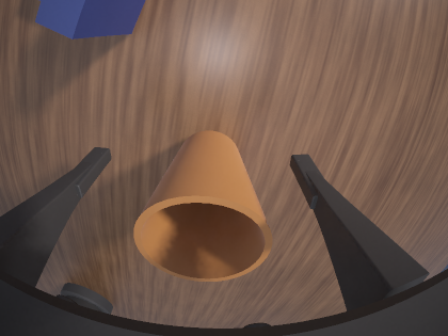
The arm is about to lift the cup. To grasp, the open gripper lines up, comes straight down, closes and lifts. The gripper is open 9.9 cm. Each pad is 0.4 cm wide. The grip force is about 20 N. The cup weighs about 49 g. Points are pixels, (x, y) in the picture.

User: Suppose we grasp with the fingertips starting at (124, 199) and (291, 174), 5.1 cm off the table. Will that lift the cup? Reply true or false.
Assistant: true
